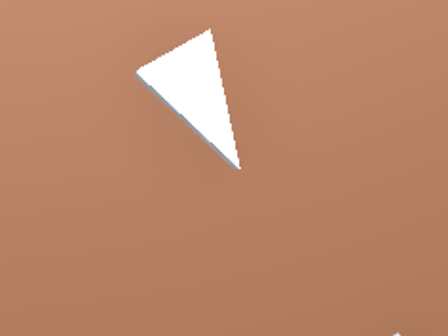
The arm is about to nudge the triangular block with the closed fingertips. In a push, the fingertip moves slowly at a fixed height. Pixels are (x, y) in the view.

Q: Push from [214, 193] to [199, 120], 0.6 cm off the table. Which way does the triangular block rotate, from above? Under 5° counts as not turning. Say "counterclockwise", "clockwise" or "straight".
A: counterclockwise
